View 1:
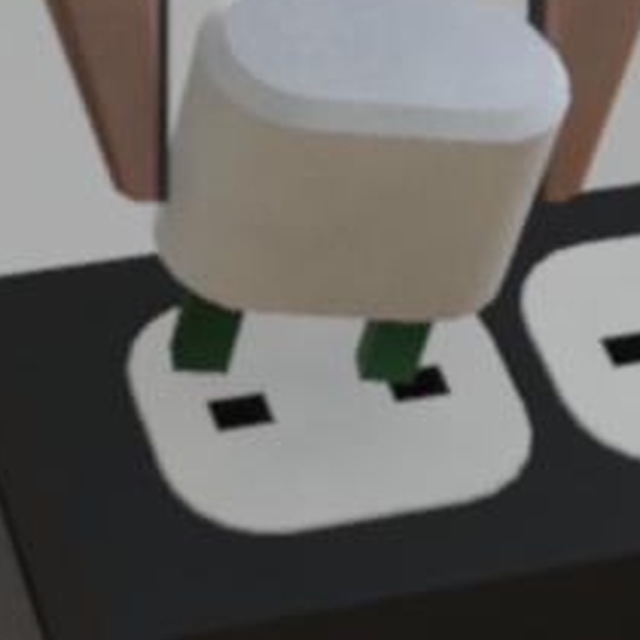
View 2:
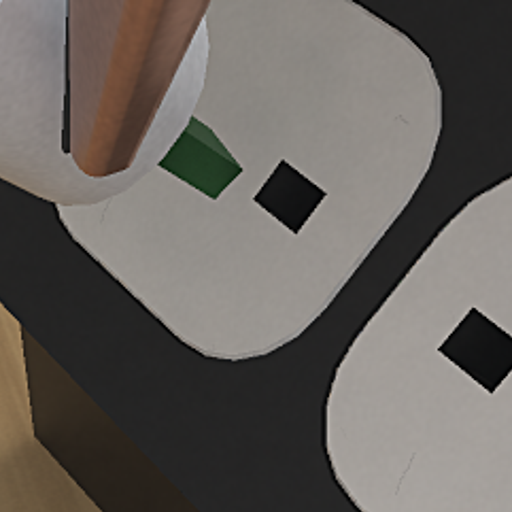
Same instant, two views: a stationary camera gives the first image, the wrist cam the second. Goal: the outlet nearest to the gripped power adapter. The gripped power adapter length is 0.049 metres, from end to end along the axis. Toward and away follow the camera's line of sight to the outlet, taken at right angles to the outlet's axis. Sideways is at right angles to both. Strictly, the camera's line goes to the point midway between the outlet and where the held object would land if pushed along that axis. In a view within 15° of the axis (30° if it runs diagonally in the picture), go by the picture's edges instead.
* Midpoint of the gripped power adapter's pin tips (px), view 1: (290,367)
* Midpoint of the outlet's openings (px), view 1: (329,397)
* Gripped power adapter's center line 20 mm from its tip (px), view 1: (329,244)
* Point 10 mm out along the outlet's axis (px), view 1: (341,340)
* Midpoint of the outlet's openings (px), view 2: (224,144)
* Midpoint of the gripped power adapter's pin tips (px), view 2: (160,95)
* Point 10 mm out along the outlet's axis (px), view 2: (171,108)
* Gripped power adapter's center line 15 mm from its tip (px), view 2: (81,40)
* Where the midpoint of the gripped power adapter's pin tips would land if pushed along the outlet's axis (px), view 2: (193,118)
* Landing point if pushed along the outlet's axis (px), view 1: (283,403)
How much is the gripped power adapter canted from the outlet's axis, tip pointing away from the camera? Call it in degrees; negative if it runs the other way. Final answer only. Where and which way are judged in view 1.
-3
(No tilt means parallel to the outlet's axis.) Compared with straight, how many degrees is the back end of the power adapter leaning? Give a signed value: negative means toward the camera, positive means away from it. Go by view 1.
+3°
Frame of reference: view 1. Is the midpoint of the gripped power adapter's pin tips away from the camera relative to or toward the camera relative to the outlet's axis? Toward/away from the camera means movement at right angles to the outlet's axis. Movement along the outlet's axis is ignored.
Toward
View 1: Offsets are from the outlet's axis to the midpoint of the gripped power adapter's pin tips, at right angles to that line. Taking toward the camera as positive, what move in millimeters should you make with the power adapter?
-2.4 mm
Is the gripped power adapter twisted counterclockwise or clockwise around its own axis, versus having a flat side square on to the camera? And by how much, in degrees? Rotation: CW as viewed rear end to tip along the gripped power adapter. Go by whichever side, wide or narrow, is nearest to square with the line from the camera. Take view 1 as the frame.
20° counterclockwise
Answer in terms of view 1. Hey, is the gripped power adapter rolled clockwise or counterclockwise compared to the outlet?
Clockwise
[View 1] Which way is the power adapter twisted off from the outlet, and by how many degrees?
Clockwise, 11°
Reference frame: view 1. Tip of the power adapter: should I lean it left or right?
Right.
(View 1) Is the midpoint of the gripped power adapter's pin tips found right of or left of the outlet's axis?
Left
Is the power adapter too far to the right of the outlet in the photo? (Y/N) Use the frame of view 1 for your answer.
N
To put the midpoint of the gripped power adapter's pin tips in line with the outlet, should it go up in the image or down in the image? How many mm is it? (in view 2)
0.5 mm down
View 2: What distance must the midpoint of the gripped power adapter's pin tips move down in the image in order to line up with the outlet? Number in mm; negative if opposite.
0.5
